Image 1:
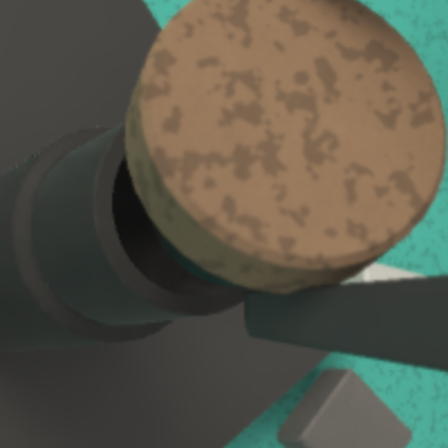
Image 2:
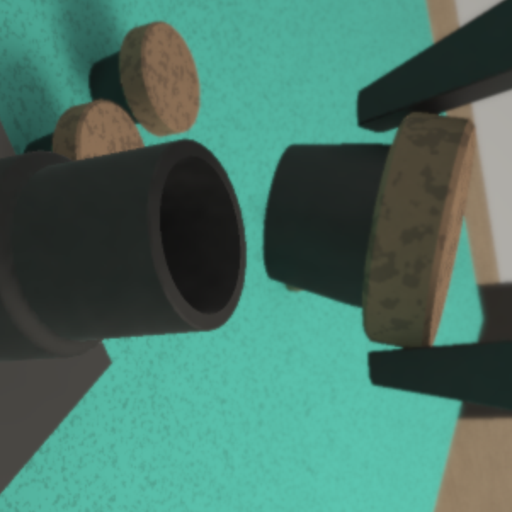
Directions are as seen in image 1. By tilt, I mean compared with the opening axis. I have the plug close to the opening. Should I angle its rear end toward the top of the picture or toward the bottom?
Bottom

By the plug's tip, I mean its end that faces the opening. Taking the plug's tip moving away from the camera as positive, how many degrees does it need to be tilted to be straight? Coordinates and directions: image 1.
-7°

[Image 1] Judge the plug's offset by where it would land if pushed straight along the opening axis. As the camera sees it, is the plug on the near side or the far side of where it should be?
the near side

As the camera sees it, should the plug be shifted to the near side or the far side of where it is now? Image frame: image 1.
the far side

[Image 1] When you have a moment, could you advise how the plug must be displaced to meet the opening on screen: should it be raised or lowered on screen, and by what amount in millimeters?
Raised, 1.7 mm
